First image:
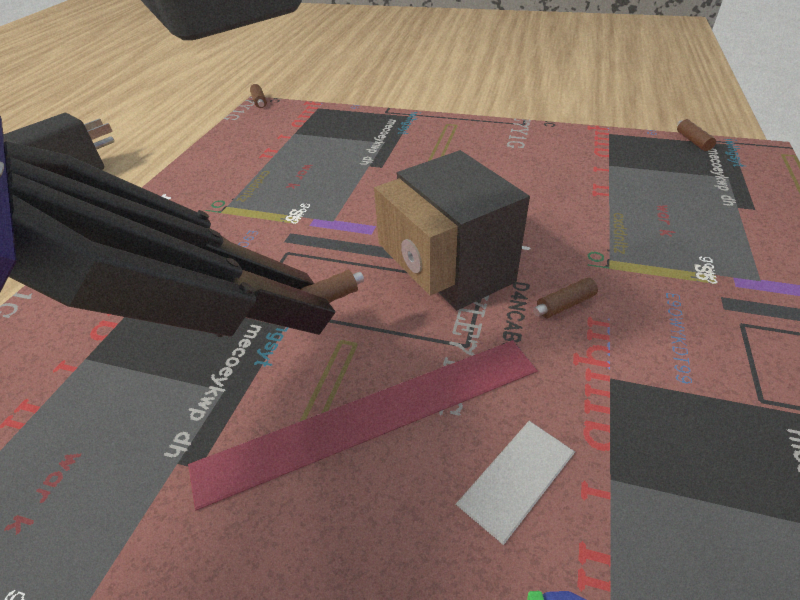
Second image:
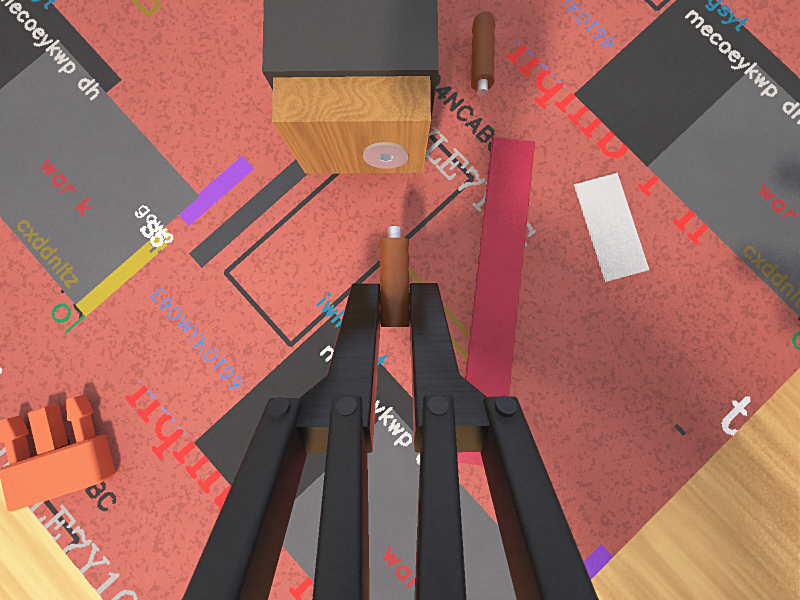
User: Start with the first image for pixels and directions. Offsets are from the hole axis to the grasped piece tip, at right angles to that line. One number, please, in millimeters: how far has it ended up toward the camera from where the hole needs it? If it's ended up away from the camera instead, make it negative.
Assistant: +4 mm
